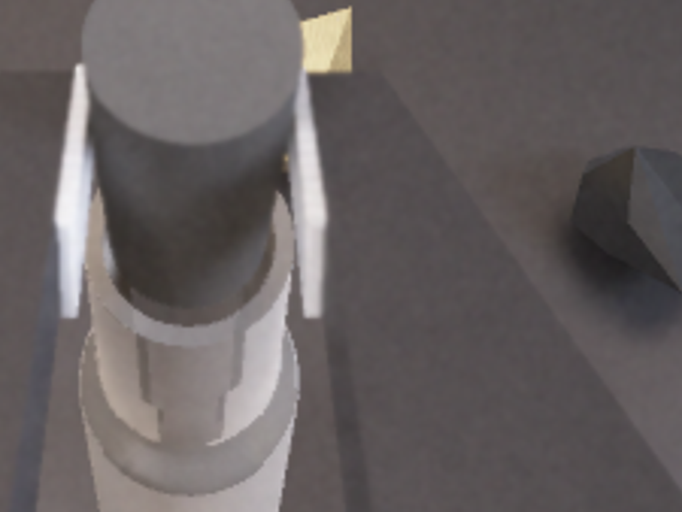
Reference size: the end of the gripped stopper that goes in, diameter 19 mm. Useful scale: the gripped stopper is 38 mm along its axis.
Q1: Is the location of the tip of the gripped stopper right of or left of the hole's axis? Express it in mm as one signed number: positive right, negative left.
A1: -0.1
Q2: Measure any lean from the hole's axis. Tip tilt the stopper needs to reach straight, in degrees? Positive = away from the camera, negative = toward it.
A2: +3°
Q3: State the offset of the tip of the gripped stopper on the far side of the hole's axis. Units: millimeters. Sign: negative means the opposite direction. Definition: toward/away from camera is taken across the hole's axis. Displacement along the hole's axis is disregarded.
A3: -3.2
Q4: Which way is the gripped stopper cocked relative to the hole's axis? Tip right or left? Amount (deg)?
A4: 1° left
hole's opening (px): [188, 239]
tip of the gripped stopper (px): [187, 230]
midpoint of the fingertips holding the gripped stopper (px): [190, 107]
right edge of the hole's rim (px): [275, 238]
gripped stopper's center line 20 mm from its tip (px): [190, 140]
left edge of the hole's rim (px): [102, 239]
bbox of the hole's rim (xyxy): [102, 157, 275, 326]
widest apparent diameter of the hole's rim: 173 px
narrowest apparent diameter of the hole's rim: 168 px
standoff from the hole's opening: 10.4 mm
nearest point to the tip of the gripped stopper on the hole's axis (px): [188, 202]
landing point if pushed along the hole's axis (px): [187, 267]
